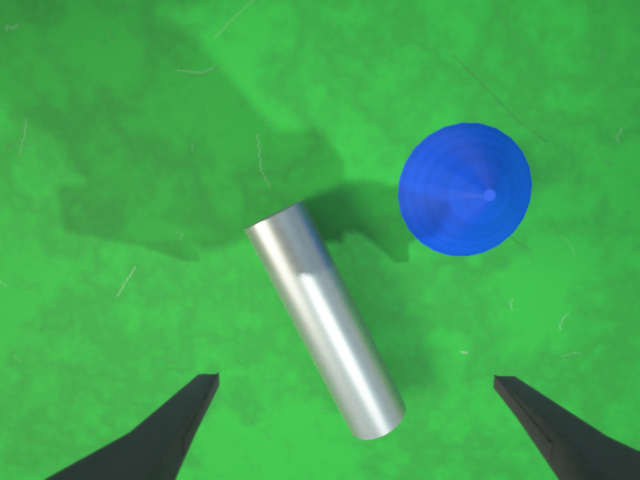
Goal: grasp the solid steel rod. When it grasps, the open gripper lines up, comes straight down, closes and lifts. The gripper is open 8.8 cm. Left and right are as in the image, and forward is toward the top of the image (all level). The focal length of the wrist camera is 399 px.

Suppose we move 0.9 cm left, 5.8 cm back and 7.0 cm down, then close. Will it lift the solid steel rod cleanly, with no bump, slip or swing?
No

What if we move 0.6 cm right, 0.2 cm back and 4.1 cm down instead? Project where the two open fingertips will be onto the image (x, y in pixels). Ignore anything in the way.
(258, 334) and (467, 335)

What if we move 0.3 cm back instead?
(219, 388) and (492, 390)

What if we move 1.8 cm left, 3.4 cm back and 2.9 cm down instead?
(197, 419) and (412, 421)

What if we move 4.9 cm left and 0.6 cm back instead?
(69, 395) and (338, 397)

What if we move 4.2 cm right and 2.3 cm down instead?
(347, 348) and (581, 349)

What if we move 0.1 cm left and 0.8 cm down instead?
(223, 367) and (481, 368)
